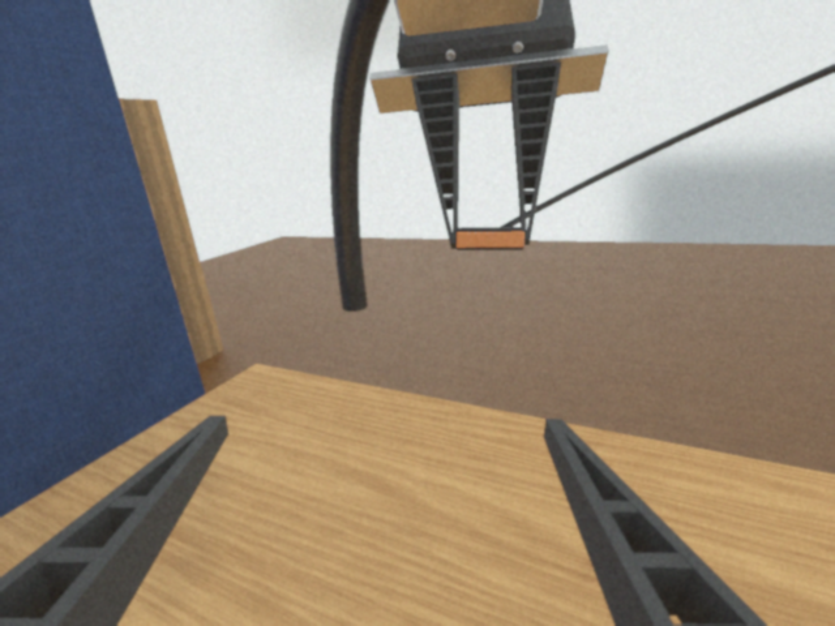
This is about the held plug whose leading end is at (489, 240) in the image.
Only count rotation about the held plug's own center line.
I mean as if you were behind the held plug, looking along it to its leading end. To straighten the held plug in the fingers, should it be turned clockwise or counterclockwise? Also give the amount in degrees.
2.8° clockwise
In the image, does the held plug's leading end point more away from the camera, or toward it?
toward
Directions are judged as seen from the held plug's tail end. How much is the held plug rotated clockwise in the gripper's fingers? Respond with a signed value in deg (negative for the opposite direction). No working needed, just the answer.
-2.8
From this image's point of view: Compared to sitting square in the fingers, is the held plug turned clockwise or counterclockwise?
clockwise
